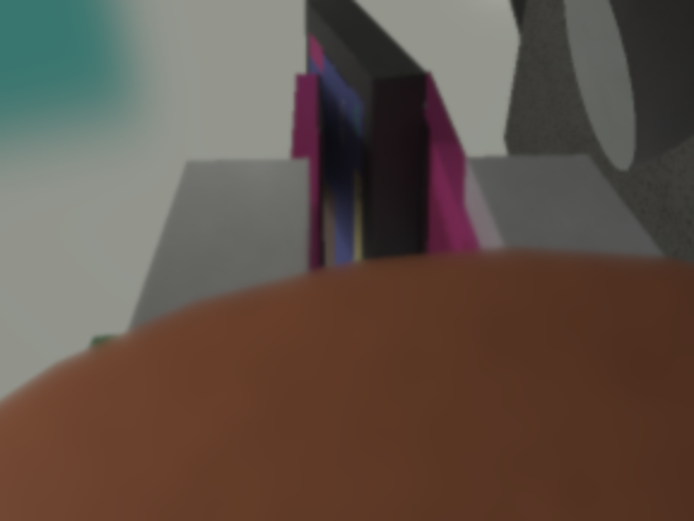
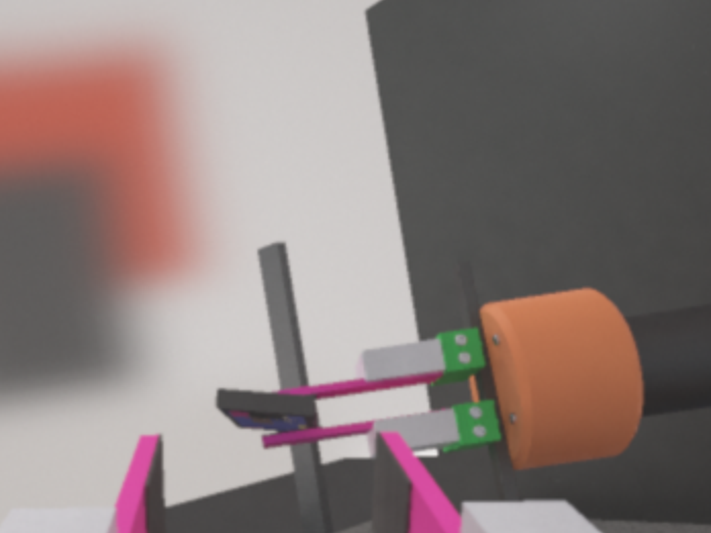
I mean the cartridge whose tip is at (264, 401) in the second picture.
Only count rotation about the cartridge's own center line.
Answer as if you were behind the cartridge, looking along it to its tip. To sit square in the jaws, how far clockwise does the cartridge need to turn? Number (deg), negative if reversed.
14.0
